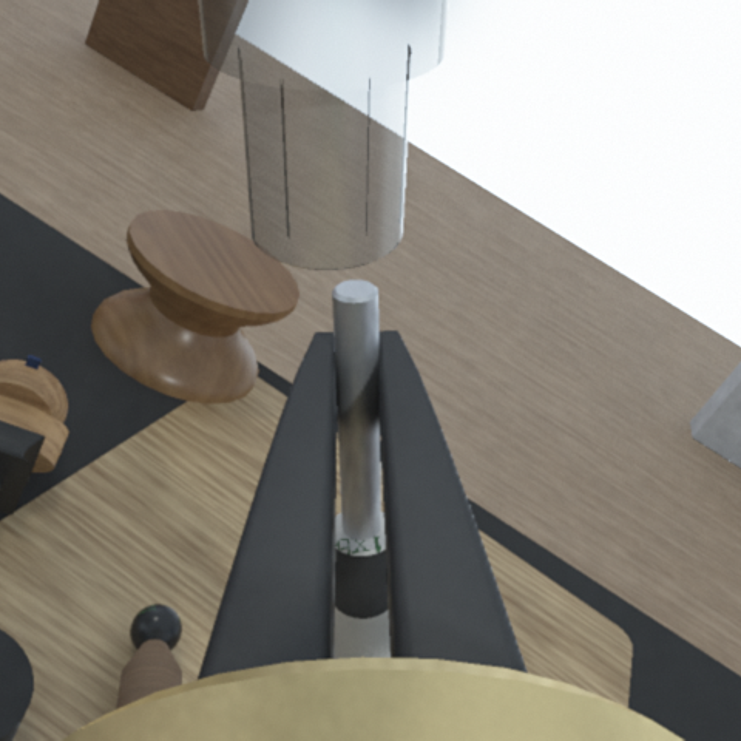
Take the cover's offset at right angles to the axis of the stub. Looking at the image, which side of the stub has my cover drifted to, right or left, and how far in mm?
Left, 3.2 mm
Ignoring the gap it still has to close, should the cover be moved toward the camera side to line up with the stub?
No
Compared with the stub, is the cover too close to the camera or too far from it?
Too close
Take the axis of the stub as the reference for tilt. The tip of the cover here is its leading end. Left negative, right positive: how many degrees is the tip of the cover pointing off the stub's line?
-2°
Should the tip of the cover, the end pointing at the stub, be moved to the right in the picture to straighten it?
Yes
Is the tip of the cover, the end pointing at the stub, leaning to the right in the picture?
No
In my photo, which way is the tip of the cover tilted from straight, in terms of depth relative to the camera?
Away from the camera
